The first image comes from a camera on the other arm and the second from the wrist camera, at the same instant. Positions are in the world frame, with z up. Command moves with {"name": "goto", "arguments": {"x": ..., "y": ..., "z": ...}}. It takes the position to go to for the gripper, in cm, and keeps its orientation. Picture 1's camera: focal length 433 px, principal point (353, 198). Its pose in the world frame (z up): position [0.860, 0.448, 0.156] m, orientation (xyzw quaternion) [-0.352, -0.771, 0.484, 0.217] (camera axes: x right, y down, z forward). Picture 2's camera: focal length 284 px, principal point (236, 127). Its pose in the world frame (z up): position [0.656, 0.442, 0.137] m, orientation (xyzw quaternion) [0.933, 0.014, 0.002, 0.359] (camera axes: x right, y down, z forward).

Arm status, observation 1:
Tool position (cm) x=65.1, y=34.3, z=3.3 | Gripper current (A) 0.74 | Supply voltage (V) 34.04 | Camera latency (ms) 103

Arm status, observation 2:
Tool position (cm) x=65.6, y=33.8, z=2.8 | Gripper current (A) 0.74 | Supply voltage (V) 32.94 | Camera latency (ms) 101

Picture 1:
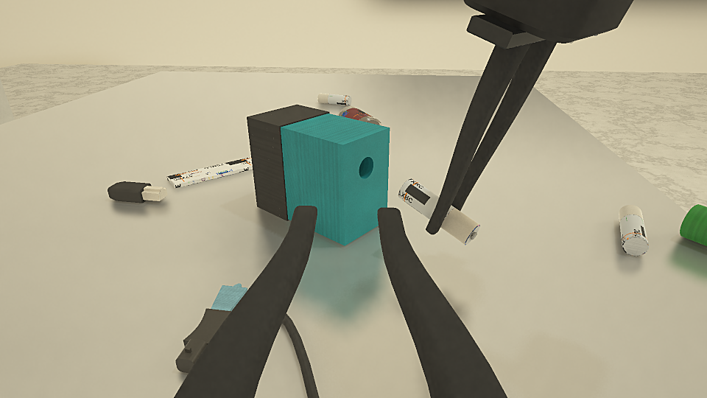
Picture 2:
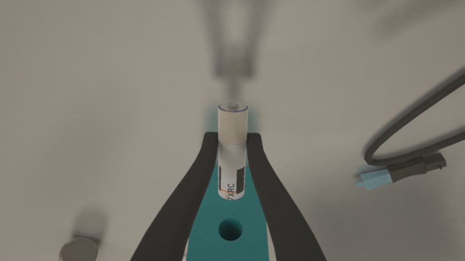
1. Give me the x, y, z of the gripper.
x=65.6, y=33.8, z=2.8
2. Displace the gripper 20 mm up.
{"name": "goto", "arguments": {"x": 65.6, "y": 33.8, "z": 4.8}}
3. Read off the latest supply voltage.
32.94 V
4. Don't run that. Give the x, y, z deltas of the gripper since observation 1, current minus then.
x=0.5, y=-0.5, z=-0.5
